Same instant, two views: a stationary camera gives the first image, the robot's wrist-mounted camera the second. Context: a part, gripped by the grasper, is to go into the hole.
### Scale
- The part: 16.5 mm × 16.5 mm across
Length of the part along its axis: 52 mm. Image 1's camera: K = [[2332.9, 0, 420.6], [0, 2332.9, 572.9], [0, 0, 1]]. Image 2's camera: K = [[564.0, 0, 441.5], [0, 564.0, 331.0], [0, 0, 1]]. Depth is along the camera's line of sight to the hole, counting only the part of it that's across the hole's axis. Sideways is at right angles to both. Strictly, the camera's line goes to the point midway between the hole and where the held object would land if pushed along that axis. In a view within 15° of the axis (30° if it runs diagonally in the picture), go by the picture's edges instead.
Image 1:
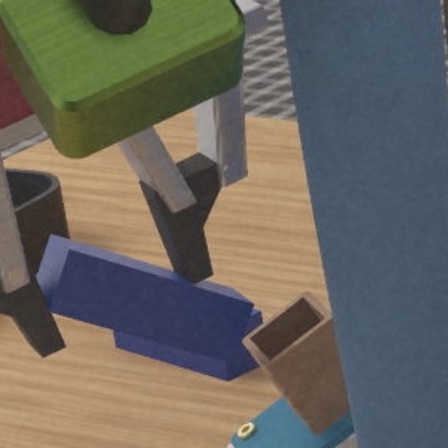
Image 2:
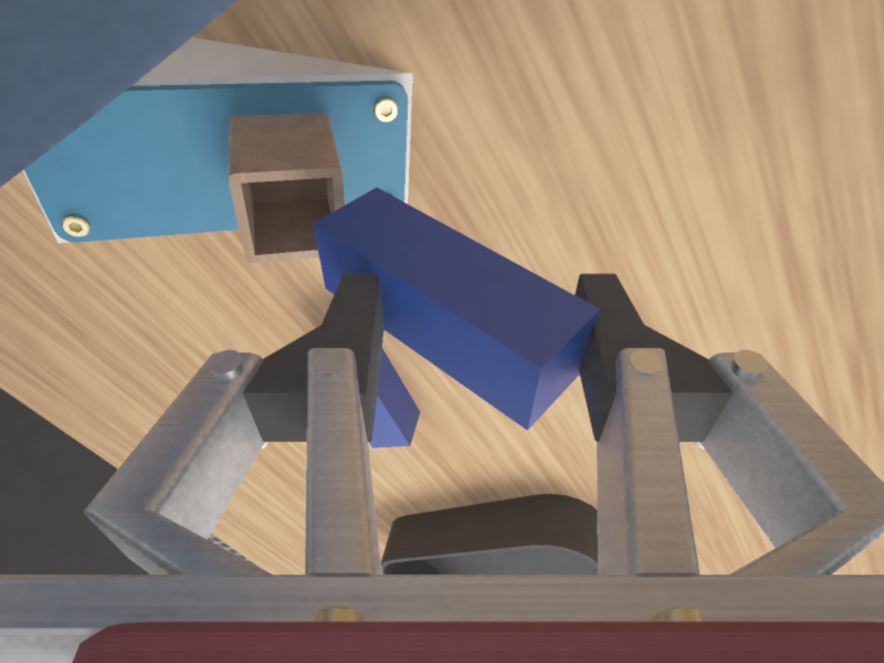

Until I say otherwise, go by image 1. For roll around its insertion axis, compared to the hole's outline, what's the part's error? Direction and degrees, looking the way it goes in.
Counterclockwise 4°
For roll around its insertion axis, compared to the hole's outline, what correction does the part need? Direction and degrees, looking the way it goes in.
Clockwise 4°
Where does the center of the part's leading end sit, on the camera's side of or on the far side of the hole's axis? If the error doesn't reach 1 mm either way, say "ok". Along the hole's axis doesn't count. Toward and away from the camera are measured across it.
camera's side
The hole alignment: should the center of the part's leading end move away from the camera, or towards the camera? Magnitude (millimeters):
away, 1.7 mm
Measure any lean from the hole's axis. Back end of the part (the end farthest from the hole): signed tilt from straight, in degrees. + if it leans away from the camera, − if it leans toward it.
-4°
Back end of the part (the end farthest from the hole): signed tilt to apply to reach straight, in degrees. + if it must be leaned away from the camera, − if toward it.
4°
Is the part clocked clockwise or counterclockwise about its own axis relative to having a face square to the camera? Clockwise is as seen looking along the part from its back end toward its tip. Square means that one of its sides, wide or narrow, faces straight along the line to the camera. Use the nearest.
clockwise
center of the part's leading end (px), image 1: (233, 325)
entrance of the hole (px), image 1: (286, 328)
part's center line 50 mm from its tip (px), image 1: (55, 274)
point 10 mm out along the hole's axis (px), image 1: (266, 300)
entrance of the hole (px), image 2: (292, 217)
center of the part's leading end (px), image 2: (350, 238)
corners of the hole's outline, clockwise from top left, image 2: (240, 182), (332, 177), (337, 248), (255, 255)
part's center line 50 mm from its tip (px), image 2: (554, 365)
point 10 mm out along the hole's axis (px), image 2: (295, 246)
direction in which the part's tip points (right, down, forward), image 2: [-0.75, -0.49, 0.45]
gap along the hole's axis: 10.5 mm
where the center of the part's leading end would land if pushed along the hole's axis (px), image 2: (344, 209)
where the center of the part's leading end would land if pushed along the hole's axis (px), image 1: (254, 355)
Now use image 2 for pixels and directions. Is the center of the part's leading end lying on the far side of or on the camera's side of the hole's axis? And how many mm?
camera's side, 0.4 mm
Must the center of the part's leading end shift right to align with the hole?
no
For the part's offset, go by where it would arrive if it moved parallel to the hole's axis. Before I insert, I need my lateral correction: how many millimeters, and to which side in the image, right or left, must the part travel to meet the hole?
11.1 mm, left
